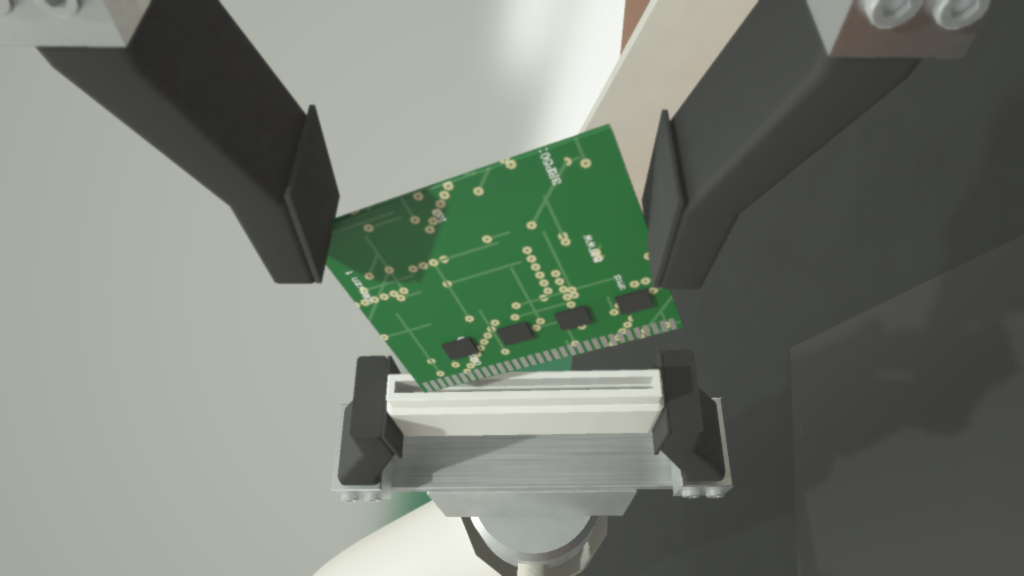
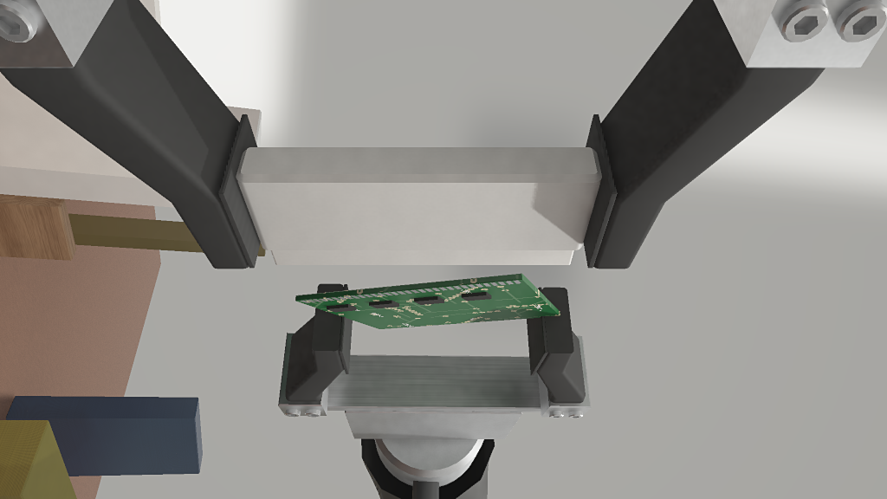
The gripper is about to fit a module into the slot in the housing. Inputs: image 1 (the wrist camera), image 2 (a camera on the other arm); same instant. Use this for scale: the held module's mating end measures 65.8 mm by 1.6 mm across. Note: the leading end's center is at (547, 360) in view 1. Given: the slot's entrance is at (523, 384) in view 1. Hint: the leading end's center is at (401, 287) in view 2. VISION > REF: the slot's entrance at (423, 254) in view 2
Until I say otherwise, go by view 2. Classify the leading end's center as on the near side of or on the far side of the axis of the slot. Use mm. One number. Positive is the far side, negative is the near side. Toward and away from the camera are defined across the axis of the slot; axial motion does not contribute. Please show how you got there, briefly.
View 2: leading end at (401, 287), slot at (423, 254)
View 1: leading end at (547, 360), slot at (523, 384)
Let g be the gap along the axis, d the offset away from view 2's camera, and s the offset to the right in view 2
s ≈ -6.2 mm
In view 2 it looks 8.7 mm out along the axis: 0.61 g - 0.79 d - 0.03 s = 8.7
In view 1 it looks 5.2 mm out along the axis: 0.32 g + 0.93 d + 0.16 s = 5.2
Solving: g = 15.6 mm, d = 1.3 mm
=> +1.3
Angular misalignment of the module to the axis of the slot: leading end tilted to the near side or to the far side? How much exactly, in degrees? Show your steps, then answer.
Leading end at (401, 287)
50 mm back along its center line: (460, 318)
If it were straight, that would be at (409, 372)
The difference has a component of 41.0 px to the far side
At about 2.64 px/mm, that's 41.0 / 2.64 = 15.5 mm
Its back end leans asin(15.5 / 50) = 18° that way, so its leading end points to the near side
=> near side, 18°
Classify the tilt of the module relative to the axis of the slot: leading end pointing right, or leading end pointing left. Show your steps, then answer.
Leading end at (401, 287)
50 mm back along its center line: (460, 318)
If it were straight, that would be at (409, 372)
The difference has a component of 55.4 px right
At about 2.98 px/mm, that's 55.4 / 2.98 = 18.6 mm
Its back end leans asin(18.6 / 50) = 22° that way, so its leading end points left
=> left
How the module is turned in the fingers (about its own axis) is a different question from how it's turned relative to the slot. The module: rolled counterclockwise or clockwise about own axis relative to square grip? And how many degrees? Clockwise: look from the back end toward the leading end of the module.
clockwise, 1°
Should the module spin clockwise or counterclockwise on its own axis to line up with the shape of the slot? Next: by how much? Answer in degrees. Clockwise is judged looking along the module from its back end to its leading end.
clockwise, 3°
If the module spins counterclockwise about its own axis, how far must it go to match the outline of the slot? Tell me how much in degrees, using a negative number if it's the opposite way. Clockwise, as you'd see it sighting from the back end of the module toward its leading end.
-3
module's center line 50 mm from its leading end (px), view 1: (457, 201)
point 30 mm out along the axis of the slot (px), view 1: (518, 341)
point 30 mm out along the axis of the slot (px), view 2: (426, 318)
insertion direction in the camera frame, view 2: [0.00, -0.61, -0.79]
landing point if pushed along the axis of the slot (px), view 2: (397, 251)
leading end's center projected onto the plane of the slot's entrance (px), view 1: (547, 381)
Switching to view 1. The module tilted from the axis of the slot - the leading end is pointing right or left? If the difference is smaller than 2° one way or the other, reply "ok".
right
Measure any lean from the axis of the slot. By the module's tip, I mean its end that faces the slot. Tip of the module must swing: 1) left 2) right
1
